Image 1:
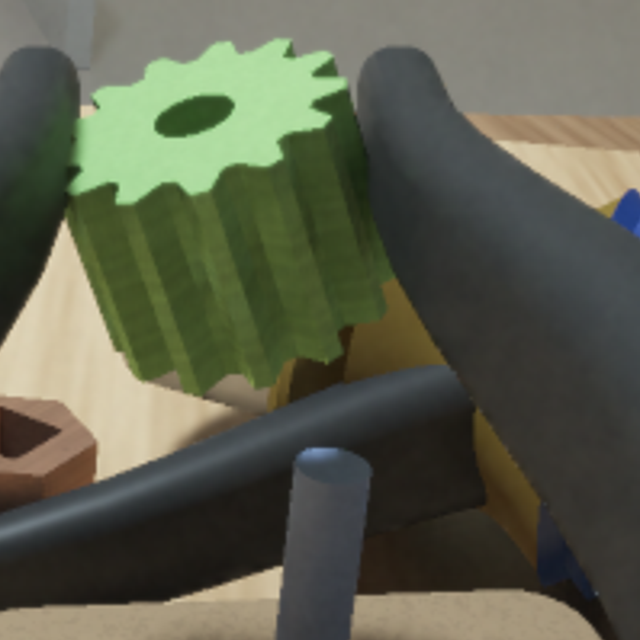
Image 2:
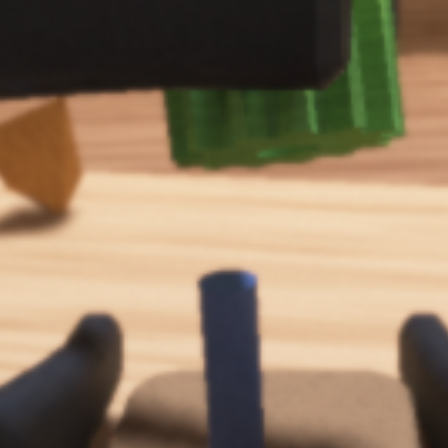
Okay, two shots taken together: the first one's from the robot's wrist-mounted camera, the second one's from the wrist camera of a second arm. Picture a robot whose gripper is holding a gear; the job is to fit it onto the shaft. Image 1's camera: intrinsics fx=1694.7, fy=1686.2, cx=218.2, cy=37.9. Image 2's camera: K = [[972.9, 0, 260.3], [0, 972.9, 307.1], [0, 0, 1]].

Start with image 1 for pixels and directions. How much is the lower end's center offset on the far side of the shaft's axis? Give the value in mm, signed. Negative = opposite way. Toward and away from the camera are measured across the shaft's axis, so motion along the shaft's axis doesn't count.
+4.9
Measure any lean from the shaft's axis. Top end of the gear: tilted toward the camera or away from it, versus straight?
Toward
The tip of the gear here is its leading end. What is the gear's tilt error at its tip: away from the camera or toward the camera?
The tip is off by 14° away from the camera.
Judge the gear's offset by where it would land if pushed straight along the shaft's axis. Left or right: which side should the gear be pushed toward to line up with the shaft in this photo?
right
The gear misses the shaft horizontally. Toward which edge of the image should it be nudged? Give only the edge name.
right
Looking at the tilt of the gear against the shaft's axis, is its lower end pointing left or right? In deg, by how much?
20° right
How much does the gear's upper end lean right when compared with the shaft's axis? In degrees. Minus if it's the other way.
-20
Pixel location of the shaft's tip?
[333, 465]
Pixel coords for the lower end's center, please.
[254, 299]
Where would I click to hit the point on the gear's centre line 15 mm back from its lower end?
[212, 170]
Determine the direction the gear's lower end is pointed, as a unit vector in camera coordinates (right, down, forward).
[0.27, 0.87, 0.41]
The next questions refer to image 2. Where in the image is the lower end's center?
[288, 151]
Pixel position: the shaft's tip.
[227, 280]
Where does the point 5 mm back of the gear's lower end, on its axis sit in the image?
[283, 110]
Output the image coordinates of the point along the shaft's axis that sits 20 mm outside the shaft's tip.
[218, 118]
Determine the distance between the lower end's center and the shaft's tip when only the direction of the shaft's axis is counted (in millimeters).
13.9
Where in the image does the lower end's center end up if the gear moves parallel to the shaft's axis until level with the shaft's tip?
[291, 257]
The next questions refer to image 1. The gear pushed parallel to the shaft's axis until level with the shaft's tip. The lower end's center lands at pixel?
[240, 430]
